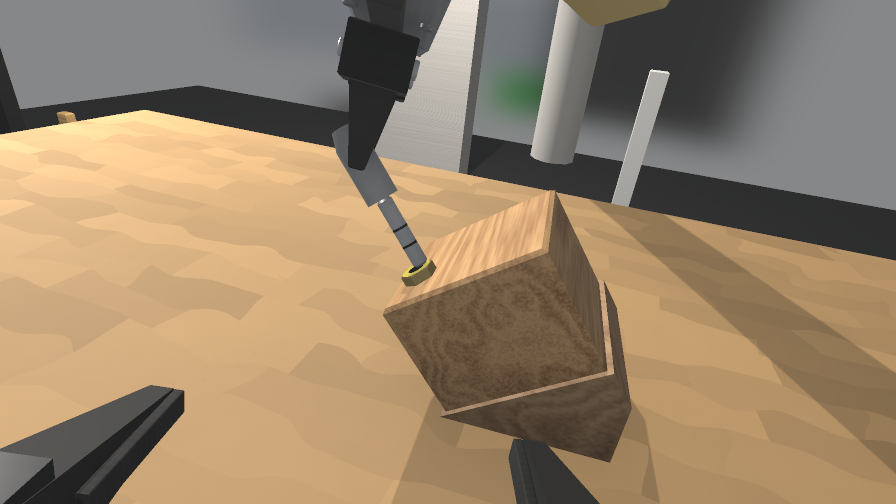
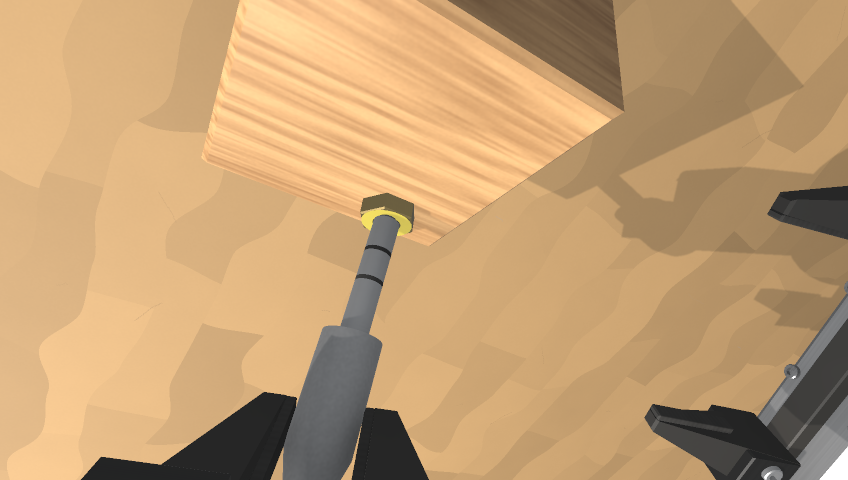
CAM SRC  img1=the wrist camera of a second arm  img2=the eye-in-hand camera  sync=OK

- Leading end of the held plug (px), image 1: [421, 264]
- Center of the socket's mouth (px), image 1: [416, 268]
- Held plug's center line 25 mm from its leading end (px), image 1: [389, 210]
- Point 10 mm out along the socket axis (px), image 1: [403, 247]
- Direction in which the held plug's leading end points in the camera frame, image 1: [0.49, 0.85, 0.19]
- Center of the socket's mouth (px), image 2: [386, 223]
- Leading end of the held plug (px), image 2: [387, 219]
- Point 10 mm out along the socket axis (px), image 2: [379, 259]
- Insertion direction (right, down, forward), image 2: [0.12, -0.88, 0.47]
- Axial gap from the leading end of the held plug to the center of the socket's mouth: 0.4 mm
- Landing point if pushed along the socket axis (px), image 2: [387, 218]
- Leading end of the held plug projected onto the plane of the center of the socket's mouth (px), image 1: [421, 265]

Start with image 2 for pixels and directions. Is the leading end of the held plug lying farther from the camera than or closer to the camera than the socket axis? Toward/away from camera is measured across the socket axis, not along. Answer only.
Closer

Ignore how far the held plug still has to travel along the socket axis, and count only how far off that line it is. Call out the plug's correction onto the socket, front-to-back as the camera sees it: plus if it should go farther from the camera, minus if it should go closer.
+2.7 mm

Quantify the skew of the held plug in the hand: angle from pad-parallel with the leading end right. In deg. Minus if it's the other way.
5

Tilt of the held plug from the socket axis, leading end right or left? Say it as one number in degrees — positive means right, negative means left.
5

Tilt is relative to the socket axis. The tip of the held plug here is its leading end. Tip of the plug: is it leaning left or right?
Right.
